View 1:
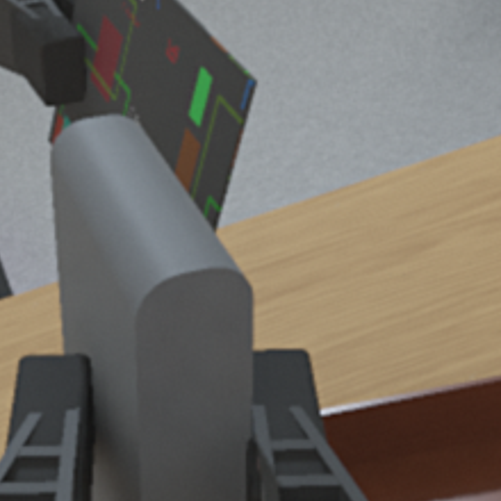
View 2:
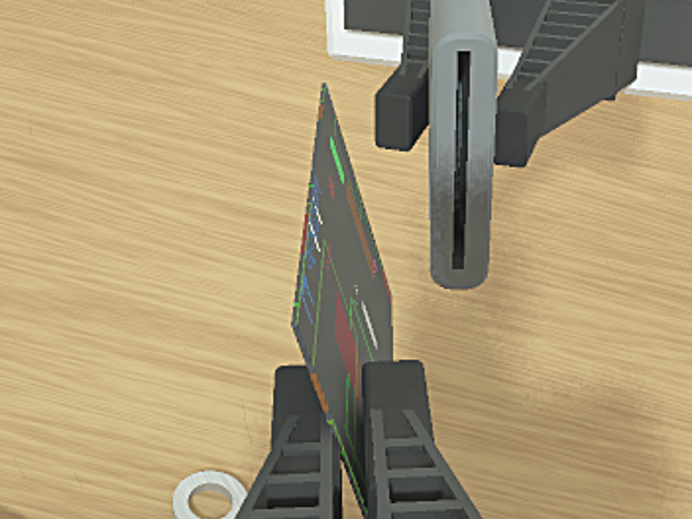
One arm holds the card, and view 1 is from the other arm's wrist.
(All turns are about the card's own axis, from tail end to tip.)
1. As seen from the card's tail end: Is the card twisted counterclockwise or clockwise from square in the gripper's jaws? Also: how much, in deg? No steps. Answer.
Counterclockwise, 14 degrees

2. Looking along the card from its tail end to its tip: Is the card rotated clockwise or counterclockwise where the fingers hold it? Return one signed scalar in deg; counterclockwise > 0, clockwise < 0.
14

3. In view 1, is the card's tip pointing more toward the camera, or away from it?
Toward

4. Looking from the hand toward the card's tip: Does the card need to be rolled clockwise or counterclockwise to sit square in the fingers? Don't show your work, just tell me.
Clockwise
